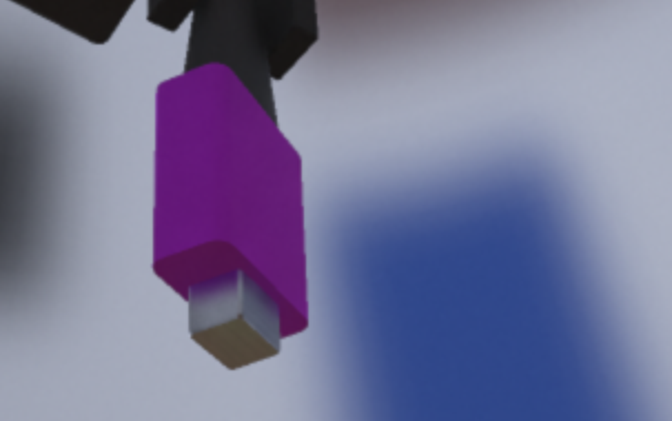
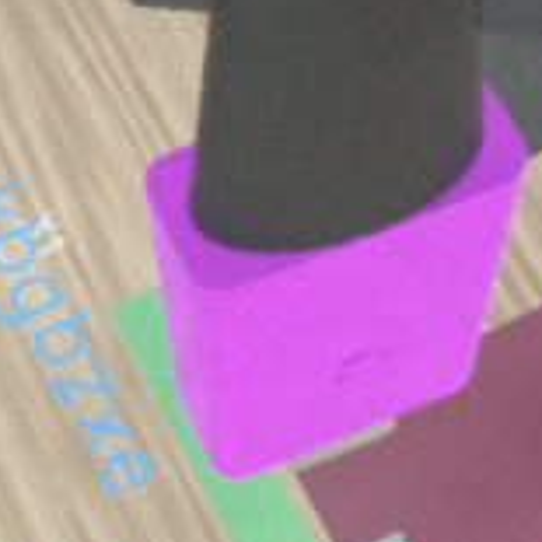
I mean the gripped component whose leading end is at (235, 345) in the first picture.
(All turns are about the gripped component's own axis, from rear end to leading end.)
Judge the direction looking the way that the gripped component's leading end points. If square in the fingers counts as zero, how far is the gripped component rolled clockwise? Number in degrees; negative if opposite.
-29
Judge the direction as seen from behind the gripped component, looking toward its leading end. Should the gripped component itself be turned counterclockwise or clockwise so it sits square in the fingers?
Clockwise
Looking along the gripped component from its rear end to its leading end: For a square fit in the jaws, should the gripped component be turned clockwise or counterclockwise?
Clockwise
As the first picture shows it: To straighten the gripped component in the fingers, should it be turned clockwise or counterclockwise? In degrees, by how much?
Counterclockwise, 29°
